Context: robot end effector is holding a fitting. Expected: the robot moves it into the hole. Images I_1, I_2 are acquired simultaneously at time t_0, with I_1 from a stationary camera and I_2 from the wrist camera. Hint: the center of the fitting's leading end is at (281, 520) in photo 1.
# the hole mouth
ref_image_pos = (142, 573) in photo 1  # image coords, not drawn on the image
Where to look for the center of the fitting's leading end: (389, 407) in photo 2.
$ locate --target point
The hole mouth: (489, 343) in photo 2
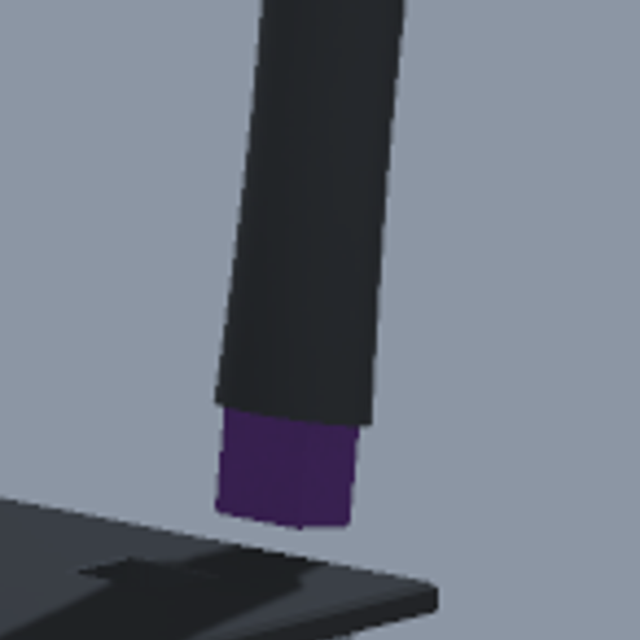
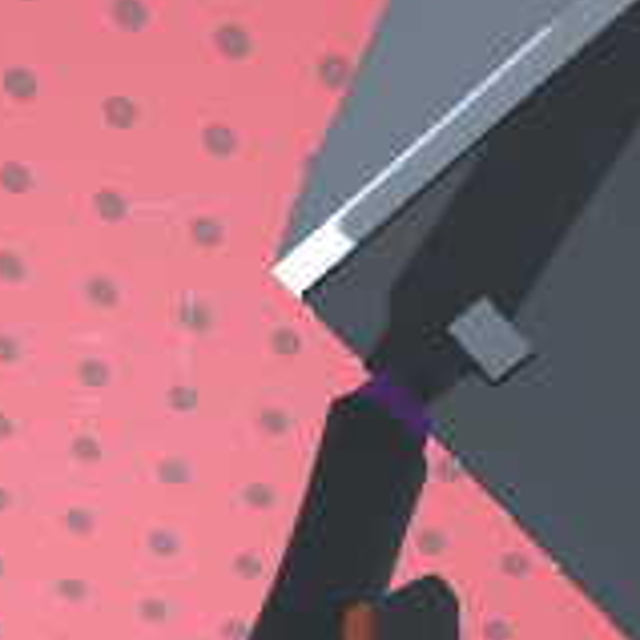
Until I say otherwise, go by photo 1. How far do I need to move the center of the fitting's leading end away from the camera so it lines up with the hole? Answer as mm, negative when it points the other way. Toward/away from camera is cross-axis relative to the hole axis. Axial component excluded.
-7.1

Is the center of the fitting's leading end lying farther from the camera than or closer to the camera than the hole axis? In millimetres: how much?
farther, 7.1 mm

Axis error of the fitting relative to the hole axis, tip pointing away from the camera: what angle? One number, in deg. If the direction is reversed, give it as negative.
-6

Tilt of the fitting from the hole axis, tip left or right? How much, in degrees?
left, 5°

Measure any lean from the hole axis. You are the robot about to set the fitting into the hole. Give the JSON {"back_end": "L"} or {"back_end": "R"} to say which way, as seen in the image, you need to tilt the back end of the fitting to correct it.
{"back_end": "L"}
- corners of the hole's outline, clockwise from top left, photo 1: (67, 570), (126, 557), (216, 575), (158, 589)
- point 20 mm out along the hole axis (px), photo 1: (143, 258)
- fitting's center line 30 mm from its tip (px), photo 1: (328, 49)
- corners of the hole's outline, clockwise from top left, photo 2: (441, 332), (484, 297), (536, 355), (494, 389)
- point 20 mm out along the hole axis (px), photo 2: (484, 435)
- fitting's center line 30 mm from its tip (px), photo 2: (333, 583)
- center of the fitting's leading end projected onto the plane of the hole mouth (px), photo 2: (391, 398)
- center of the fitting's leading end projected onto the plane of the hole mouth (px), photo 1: (281, 550)

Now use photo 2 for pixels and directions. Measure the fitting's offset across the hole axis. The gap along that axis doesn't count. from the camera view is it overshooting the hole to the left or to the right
to the left

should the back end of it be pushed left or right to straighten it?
right

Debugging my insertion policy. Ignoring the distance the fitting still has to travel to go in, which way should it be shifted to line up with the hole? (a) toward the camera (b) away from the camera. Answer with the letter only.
a

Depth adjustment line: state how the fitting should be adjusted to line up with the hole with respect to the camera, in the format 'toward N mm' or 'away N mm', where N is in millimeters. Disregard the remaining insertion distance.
toward 6.9 mm
